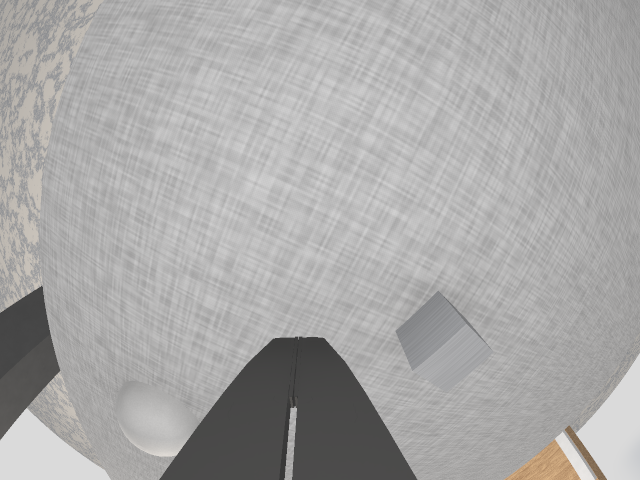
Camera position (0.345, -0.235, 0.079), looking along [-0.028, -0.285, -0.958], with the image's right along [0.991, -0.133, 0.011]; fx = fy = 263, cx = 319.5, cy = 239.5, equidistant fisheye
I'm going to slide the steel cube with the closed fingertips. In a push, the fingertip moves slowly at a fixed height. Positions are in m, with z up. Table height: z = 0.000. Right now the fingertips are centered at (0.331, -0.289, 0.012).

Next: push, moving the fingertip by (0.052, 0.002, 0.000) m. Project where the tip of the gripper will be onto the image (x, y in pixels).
(452, 312)

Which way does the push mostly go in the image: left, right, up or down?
right

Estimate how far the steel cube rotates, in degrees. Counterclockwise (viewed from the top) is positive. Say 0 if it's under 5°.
-33
